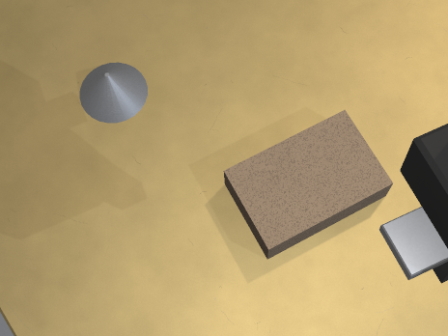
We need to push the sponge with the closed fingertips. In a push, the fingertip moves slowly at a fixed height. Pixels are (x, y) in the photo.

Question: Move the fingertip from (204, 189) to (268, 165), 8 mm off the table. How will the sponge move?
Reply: It slides, and turns clockwise by about 20° (seen from above).
